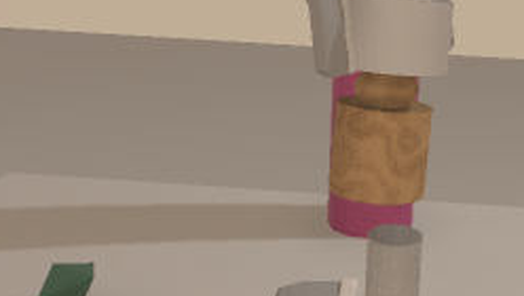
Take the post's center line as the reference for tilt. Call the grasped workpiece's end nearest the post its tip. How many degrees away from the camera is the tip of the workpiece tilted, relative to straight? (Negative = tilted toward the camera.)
-4°
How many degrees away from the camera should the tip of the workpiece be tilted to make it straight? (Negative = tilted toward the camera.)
4°
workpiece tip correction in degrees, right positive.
3
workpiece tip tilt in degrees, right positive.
-3
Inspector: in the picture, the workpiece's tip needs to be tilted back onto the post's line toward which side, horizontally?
Right
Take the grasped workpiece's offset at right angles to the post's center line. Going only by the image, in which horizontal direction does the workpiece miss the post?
Leftward
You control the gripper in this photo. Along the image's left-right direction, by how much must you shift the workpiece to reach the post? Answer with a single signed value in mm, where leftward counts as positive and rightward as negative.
-6 mm
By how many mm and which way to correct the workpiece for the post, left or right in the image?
6 mm right
